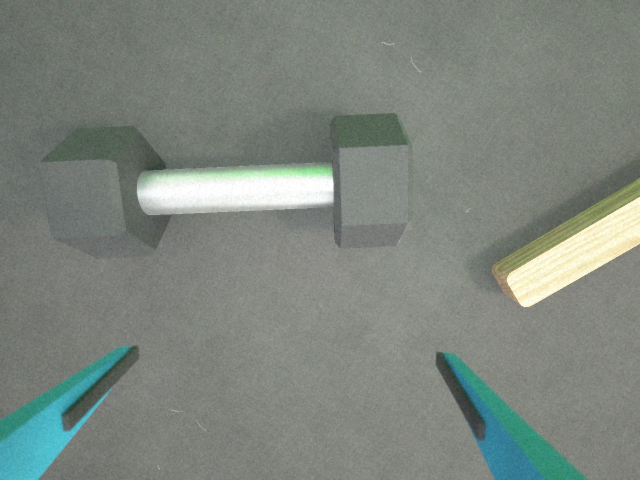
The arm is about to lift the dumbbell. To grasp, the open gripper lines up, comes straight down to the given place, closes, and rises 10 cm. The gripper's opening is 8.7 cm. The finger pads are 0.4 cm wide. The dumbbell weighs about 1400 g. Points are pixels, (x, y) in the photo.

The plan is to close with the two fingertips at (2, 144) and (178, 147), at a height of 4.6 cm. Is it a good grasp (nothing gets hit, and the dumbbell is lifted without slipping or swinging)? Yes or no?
No
